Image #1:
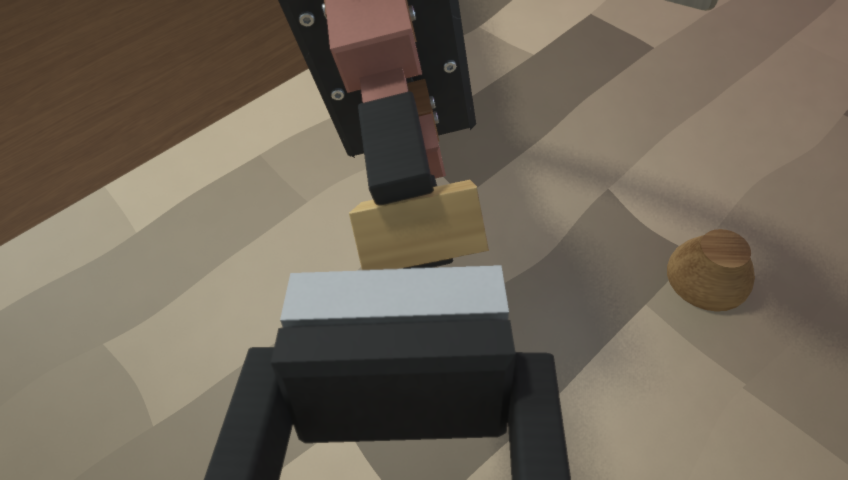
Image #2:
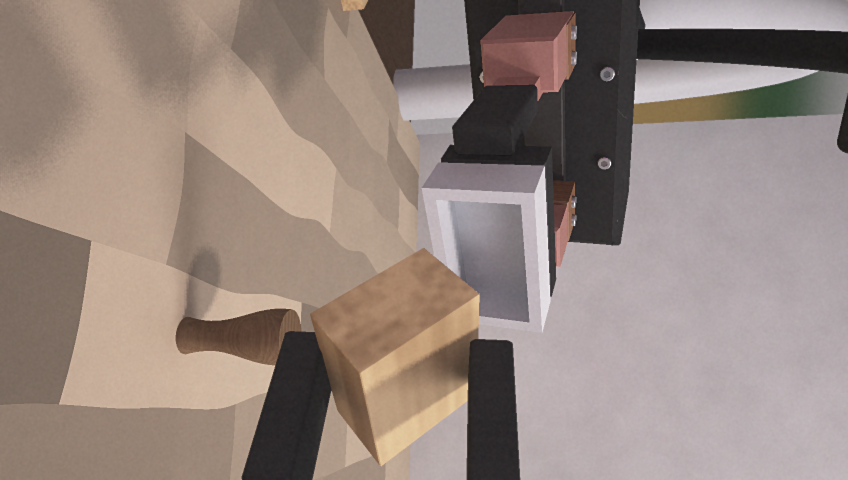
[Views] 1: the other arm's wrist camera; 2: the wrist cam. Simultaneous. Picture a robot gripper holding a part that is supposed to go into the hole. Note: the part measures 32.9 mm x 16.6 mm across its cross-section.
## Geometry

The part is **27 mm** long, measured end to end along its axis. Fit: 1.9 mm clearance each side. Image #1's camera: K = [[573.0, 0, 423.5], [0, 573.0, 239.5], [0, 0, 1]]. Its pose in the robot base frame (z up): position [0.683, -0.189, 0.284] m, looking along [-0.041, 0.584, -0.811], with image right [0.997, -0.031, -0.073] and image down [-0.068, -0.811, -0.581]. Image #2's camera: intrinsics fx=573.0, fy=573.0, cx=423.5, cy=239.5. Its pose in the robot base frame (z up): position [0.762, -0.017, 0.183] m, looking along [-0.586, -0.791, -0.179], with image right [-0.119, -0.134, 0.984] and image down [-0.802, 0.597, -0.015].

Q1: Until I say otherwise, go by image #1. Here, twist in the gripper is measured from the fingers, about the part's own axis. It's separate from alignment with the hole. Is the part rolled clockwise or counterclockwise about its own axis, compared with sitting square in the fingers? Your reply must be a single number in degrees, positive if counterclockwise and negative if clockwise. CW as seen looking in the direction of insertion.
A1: 3
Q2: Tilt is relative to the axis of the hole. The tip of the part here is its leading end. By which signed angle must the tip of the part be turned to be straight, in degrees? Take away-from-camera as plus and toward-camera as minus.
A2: +32°
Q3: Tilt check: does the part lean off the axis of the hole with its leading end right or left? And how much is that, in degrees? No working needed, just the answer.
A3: Left, 2°
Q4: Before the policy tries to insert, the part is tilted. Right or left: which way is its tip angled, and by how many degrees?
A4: Left, 2 degrees
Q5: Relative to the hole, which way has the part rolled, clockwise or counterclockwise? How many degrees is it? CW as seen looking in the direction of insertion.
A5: Clockwise, 10°
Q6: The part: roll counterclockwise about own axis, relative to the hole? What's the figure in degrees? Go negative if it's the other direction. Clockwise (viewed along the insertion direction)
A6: -10
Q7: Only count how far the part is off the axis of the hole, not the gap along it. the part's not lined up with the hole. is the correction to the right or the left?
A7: to the left
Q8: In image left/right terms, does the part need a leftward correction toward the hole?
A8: Yes
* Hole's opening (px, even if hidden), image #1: x=399, y=312
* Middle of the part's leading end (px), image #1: x=419, y=232
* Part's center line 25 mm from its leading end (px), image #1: x=421, y=218
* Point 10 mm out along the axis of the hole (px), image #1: x=400, y=279
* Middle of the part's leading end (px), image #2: x=452, y=323
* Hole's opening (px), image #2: x=484, y=264
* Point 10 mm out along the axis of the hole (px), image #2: x=473, y=290
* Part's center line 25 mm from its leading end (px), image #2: x=353, y=389
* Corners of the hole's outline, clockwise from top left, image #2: x=435, y=199, x=521, y=204, x=529, y=322, x=455, y=312
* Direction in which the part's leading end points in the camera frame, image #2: [0.78, -0.45, 0.43]
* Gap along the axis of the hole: 26.1 mm
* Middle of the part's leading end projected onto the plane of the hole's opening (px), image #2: x=484, y=249
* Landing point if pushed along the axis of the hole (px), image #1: x=420, y=310
